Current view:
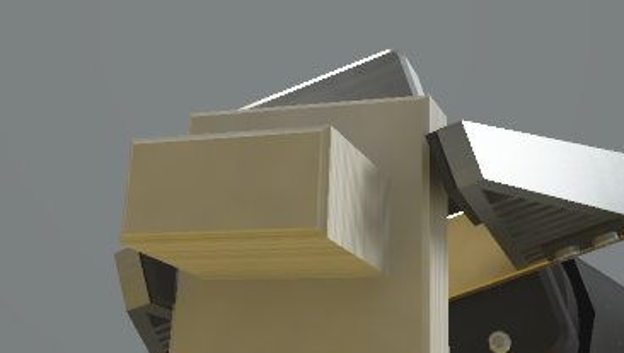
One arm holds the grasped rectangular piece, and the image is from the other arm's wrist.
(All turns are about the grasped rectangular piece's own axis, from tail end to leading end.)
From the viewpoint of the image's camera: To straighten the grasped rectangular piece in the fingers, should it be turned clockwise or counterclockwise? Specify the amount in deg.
counterclockwise, 19°
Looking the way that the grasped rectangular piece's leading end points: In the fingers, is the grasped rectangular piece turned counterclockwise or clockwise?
counterclockwise
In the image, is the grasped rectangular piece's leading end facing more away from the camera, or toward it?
toward
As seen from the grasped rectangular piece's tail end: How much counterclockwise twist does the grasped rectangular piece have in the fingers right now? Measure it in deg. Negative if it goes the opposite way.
19
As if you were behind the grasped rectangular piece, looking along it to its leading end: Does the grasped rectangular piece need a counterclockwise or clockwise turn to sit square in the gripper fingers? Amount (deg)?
clockwise, 19°
